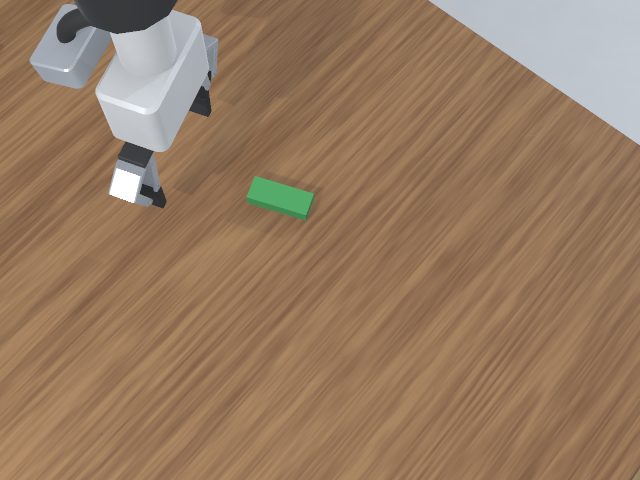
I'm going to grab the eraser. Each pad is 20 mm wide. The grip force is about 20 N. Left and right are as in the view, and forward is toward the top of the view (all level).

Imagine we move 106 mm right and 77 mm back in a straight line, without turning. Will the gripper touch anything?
No
